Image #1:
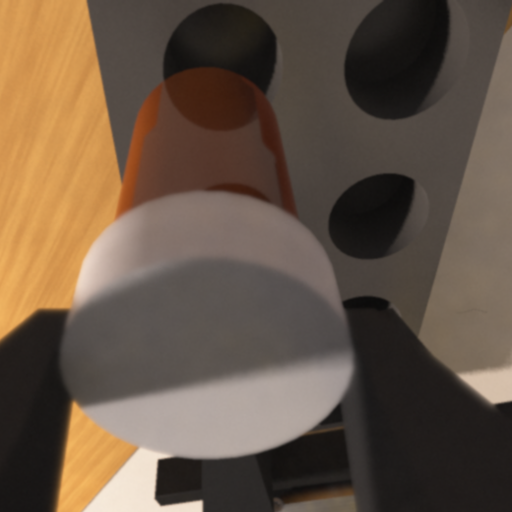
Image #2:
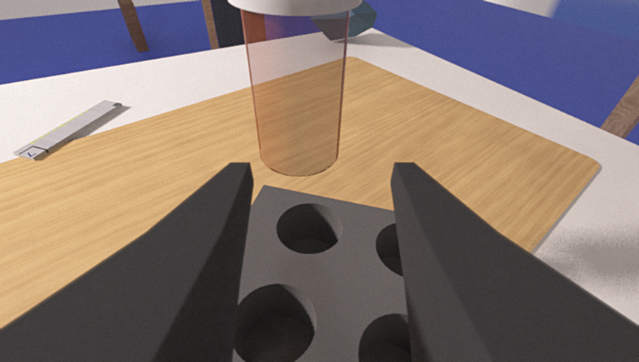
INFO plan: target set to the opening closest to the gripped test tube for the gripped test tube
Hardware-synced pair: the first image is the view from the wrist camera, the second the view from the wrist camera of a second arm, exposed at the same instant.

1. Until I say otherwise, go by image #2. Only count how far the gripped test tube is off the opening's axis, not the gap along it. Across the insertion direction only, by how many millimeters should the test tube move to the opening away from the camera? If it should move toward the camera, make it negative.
-2 mm

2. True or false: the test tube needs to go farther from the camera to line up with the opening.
False

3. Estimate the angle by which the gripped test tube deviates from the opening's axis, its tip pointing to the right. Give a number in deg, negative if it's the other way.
0

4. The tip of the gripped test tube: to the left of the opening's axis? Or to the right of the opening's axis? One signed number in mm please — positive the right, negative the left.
-4
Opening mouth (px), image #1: (222, 72)
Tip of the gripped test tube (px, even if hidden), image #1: (206, 142)
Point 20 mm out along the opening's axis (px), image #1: (224, 103)
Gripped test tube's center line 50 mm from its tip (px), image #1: (206, 307)
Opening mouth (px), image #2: (309, 226)
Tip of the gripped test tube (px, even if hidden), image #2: (299, 153)
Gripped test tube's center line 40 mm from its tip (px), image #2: (296, 38)
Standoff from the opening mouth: 40 mm
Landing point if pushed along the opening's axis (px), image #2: (301, 224)
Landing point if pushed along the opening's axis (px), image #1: (206, 71)
